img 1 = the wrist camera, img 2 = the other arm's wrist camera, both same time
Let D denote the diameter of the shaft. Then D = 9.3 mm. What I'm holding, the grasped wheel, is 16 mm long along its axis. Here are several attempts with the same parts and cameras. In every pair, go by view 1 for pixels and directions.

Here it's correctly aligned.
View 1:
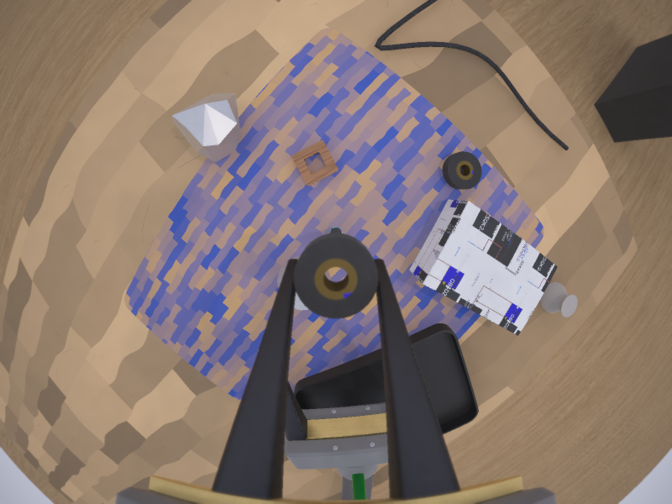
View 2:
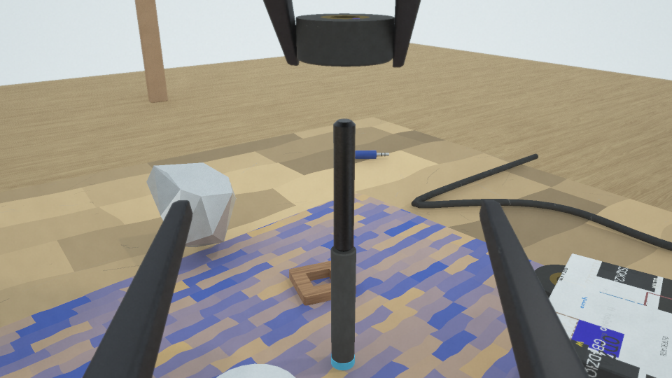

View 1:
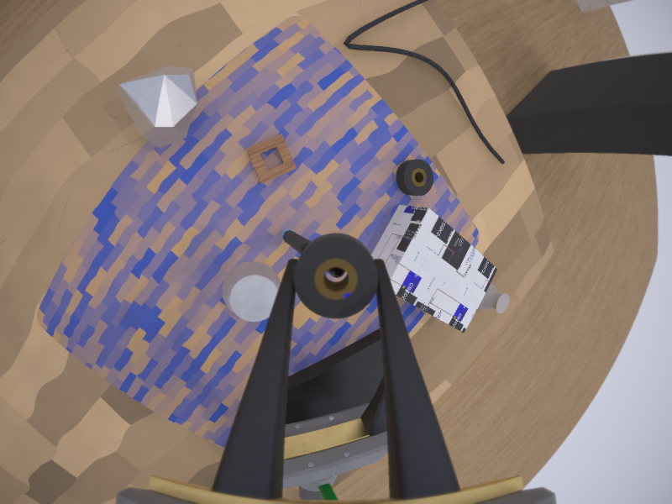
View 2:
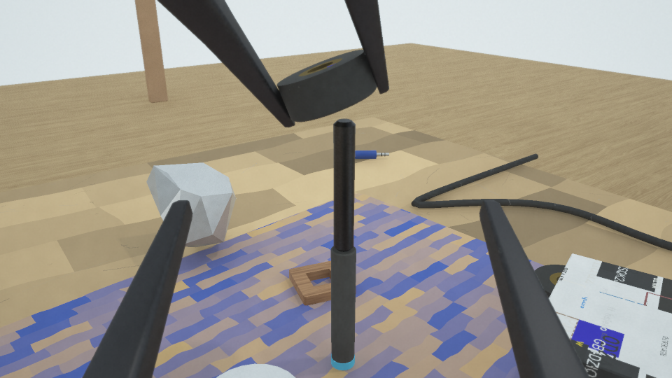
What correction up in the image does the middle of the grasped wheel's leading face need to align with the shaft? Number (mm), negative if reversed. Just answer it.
-1.8
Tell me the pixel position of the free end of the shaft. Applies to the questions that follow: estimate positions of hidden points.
(339,270)
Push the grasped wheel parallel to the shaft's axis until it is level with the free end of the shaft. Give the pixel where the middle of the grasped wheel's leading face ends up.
(331,267)

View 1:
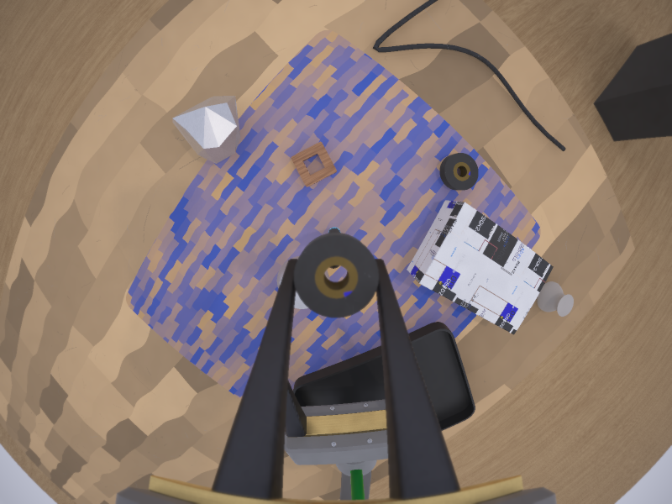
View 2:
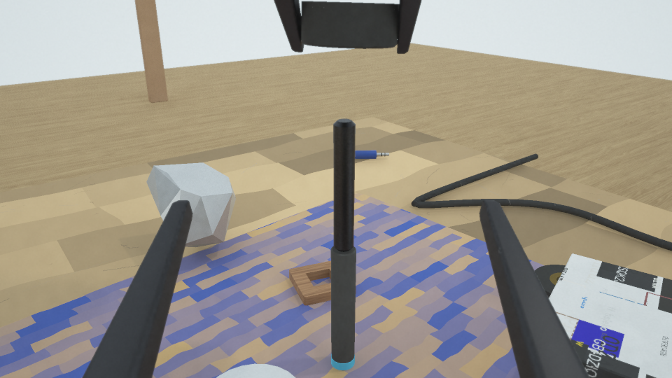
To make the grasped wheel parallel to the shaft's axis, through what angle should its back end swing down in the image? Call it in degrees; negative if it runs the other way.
3
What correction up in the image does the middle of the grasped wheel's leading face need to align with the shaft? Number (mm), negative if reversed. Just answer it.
-2.5
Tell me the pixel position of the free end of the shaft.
(333,261)
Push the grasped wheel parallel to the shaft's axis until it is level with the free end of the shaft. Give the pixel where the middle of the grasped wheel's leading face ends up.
(335,257)

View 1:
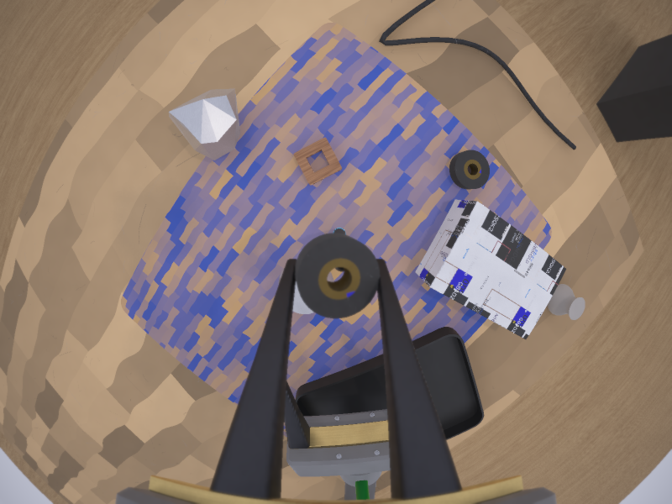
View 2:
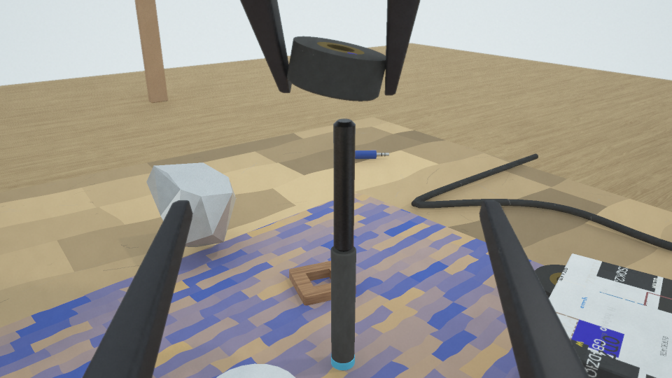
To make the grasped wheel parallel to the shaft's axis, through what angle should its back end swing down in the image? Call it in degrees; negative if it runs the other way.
0
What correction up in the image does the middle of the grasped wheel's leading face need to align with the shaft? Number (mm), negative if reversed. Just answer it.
0.2
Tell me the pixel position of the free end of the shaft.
(342,264)
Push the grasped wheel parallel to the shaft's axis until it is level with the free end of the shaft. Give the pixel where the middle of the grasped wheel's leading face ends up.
(333,264)

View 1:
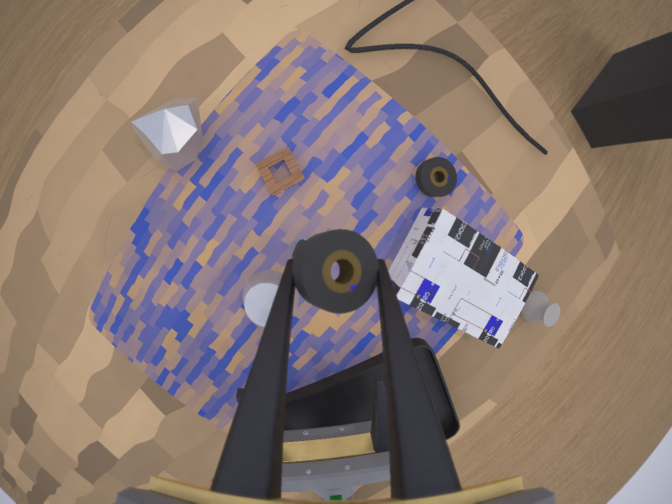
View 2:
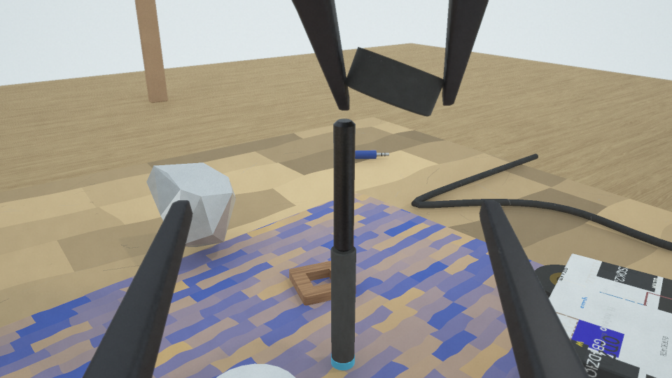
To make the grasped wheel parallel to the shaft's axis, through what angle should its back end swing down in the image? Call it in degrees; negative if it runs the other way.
9
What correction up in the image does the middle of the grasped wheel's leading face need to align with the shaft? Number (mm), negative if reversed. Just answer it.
-4.4
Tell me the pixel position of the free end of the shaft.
(295,276)
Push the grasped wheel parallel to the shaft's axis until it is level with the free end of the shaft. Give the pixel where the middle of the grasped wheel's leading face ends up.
(328,267)

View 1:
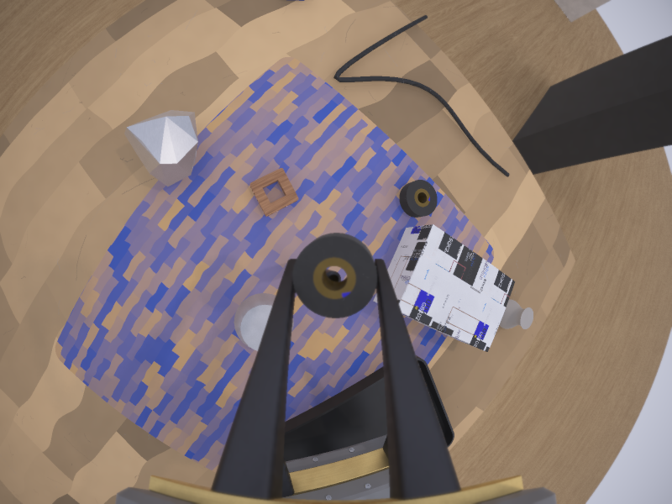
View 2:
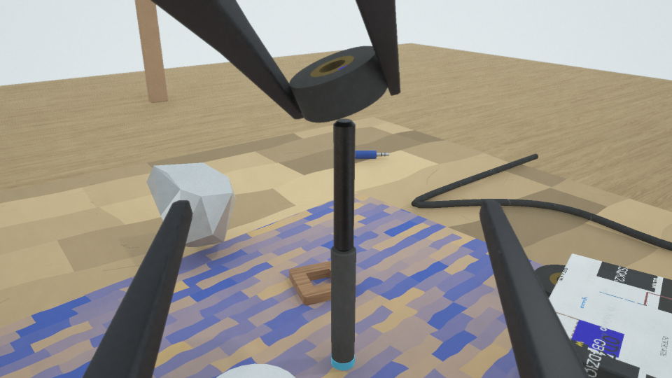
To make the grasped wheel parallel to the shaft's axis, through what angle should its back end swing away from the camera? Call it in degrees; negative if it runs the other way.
17
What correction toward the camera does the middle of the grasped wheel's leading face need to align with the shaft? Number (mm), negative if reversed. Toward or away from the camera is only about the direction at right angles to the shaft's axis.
-1.7
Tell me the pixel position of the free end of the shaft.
(333,280)
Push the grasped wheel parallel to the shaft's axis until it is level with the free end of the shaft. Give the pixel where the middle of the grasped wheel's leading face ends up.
(333,269)
